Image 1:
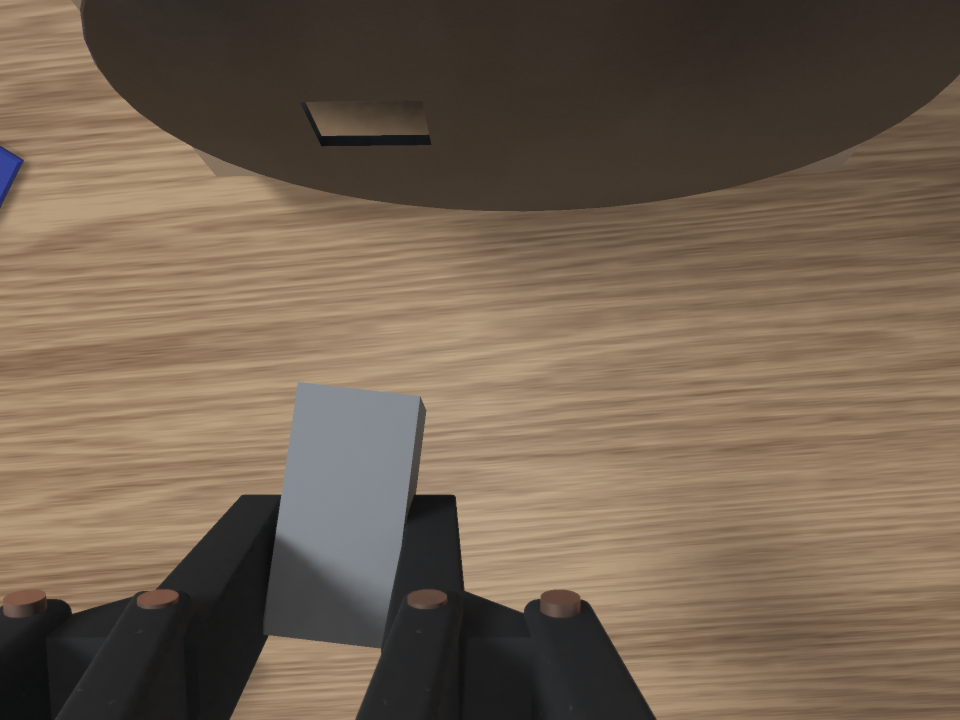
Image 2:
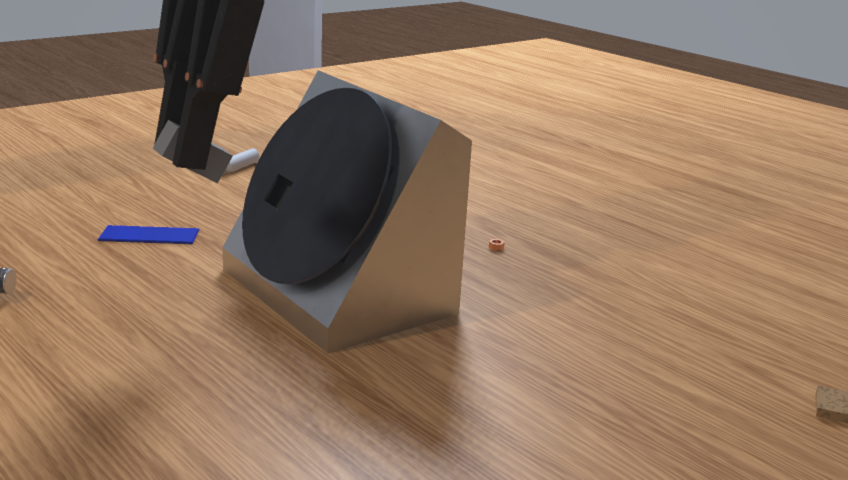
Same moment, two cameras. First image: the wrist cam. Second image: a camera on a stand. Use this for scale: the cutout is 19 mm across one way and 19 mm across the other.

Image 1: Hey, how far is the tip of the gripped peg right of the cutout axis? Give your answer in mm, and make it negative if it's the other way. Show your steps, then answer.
Leading end at [365, 396], cutout at [368, 124]
Gap along the axis ≈ 44.5 mm
Pushed straight in, it lands at [370, 128]
Its miss has a component of 1.4 px right
Scale that way ≈ 6.14 px/mm
Offset = 1.4 / 6.14 = 0.2 mm
So: 0.2

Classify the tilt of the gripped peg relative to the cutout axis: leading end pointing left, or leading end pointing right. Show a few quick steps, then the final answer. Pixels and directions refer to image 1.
Leading end at [365, 396]
30 mm back along its center line: [339, 589]
If it were straight, that would be at [362, 591]
The difference has a component of 22.5 px left
At about 6.57 px/mm, that's 22.5 / 6.57 = 3.4 mm
Its back end leans asin(3.4 / 30) = 7° that way, so its leading end points right
So: Right

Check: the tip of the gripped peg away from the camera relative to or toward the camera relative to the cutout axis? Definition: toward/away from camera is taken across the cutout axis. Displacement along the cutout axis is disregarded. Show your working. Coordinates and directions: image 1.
Image 1: leading end at [365, 396], cutout at [368, 124]
Image 2: leading end at [219, 165], cutout at [278, 191]
Let g be the gap along the axis, d the offset away from image 1's camera, and s the offset to the right in image 1
s ≈ 0.2 mm
In image 1 it looks 42.0 mm out along the axis: 0.93 g + 0.37 d = 42.0
In image 2 it looks 1.7 mm across the axis (down is positive): 0.98 d + 0.19 s = 1.7
Solving: g = 44.5 mm, d = 1.7 mm
So: Away

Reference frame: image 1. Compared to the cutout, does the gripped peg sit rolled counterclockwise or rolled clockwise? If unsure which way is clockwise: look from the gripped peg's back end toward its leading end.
Clockwise
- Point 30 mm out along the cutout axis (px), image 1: [365, 304]
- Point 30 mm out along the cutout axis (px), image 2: [240, 172]
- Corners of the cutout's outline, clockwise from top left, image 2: [278, 173], [293, 182], [278, 209], [263, 200]
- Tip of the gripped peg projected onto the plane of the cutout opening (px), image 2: [277, 193]
